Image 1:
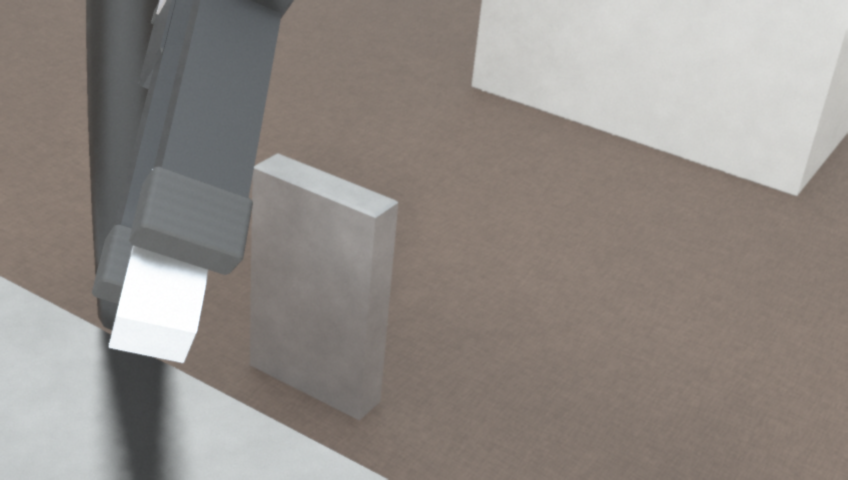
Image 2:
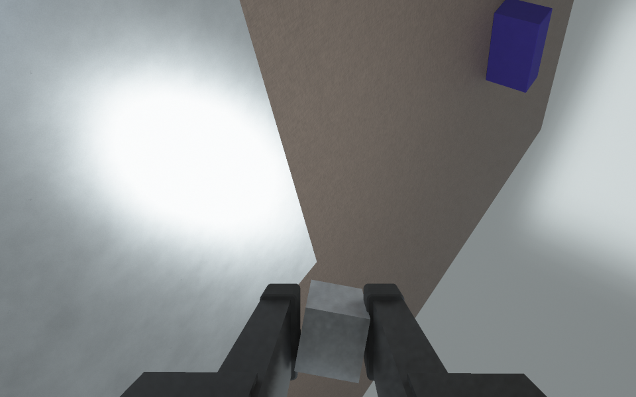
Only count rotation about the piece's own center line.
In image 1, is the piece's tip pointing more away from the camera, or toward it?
Toward

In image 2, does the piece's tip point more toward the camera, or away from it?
Away

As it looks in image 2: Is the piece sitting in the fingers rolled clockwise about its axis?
Yes
